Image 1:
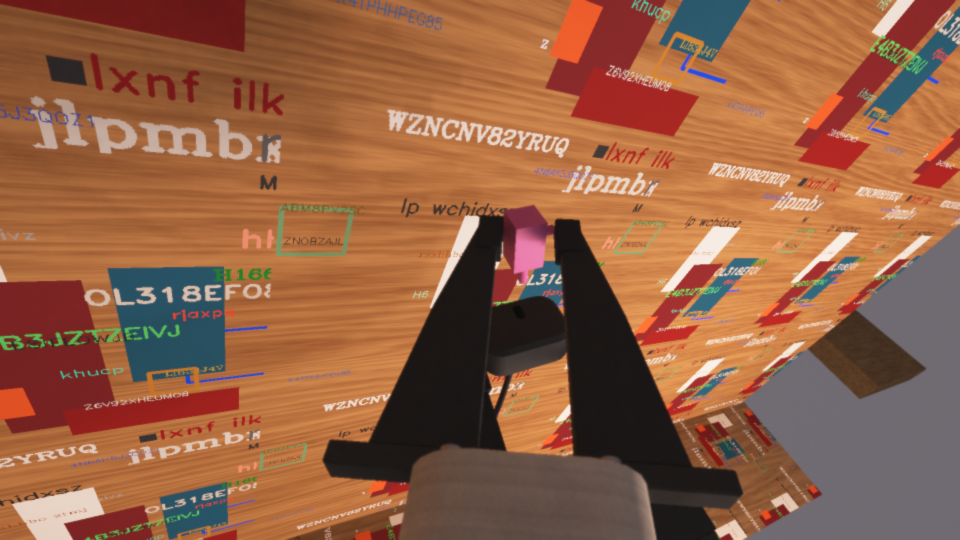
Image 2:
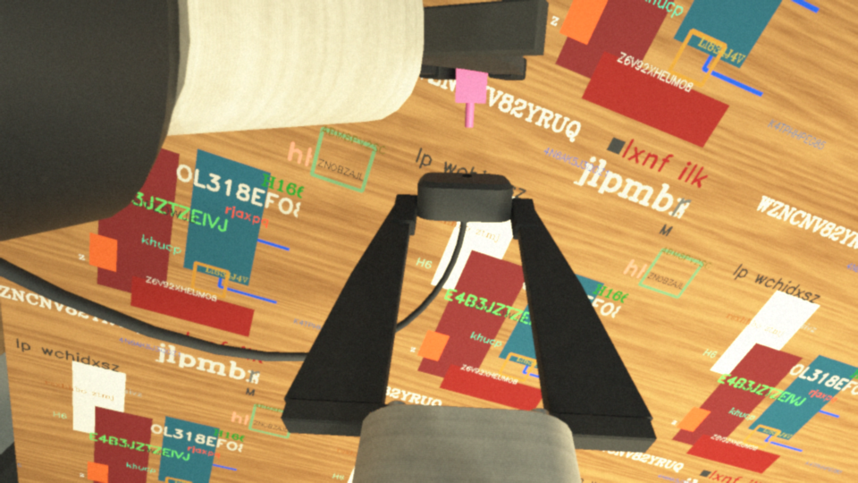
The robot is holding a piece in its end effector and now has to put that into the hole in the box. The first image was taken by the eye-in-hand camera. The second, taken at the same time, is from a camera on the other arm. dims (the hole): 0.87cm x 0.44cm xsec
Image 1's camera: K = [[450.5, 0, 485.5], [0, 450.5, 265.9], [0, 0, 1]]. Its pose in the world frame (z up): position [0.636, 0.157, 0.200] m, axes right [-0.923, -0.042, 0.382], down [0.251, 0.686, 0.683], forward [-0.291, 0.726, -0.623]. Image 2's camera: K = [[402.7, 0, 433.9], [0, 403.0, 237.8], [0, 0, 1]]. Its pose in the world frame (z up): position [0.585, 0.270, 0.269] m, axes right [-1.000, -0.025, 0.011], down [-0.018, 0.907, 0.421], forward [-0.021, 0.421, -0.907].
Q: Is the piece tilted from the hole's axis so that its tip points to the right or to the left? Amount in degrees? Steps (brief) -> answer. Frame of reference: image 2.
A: Tip at (468, 126)
20 mm back along its center line: (471, 77)
If it were straight, that would be at (471, 77)
The difference has a component of 0.2 px to the left
At about 2.38 px/mm, that's 0.2 / 2.38 = 0.1 mm
Its rear end leans asin(0.1 / 20) = 0° that way
Answer: 0°
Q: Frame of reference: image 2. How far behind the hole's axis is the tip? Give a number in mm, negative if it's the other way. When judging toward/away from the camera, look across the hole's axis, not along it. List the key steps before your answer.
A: Image 2: tip at (468, 126), hole at (466, 175)
Image 1: tip at (521, 278), hole at (519, 312)
Let g be the gap along the axis, d the offset away from image 2's camera, and s the offset to the right in image 2
s ≈ -0.3 mm
In image 2 it looks 21.1 mm out along the axis: 0.98 g + 0.17 d = 21.1
In image 1 it looks 14.5 mm out along the axis: 0.68 g + 0.67 d + 0.29 s = 14.5
Solving: g = 21.5 mm, d = -0.1 mm
Answer: -0.1
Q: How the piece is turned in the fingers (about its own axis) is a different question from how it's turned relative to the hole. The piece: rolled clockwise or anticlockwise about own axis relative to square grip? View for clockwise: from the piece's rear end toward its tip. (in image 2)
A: anticlockwise
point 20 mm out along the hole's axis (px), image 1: (521, 280)
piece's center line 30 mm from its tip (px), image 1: (525, 220)
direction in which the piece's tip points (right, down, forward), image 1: [0.00, 0.75, 0.66]
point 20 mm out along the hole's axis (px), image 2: (469, 130)
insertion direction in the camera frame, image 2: [-0.02, 0.95, 0.32]
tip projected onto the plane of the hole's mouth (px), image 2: (466, 175)
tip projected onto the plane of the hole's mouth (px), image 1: (518, 312)
